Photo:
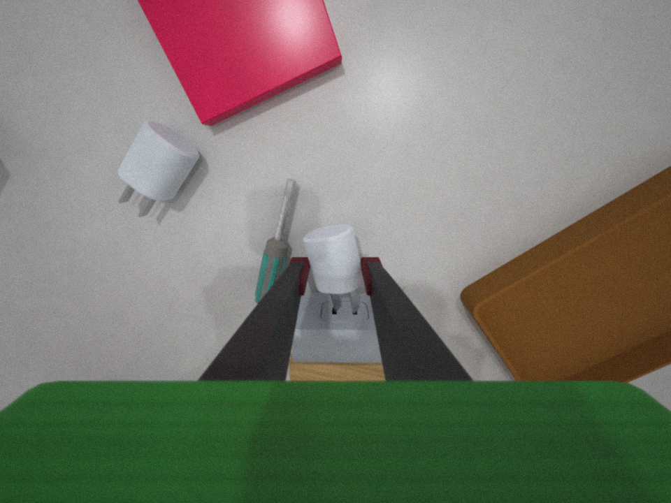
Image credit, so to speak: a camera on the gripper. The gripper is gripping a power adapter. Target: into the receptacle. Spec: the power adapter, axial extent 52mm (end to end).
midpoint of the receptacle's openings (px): (344, 310)
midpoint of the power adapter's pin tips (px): (346, 309)
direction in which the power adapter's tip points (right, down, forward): [0.23, 0.91, 0.34]
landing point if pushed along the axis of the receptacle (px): (346, 312)

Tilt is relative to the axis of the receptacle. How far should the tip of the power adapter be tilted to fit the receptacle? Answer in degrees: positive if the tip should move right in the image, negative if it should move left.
-13°

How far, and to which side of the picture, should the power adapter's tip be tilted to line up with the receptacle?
13° to the left

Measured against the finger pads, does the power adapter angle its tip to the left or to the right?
right

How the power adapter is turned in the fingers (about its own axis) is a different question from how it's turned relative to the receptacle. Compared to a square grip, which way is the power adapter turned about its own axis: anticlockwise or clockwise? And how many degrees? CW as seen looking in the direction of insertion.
28 deg clockwise

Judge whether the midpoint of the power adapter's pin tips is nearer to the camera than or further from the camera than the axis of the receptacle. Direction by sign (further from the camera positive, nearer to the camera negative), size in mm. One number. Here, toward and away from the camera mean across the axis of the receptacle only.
-1.2

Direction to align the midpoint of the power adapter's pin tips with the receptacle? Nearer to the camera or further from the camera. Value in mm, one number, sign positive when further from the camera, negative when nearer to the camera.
1.2

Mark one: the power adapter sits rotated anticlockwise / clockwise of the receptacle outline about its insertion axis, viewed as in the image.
clockwise

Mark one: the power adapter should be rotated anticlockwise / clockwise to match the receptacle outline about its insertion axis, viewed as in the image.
anticlockwise

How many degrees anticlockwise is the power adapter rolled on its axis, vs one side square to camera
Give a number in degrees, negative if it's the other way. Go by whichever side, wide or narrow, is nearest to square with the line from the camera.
-33
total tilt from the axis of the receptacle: 13 deg
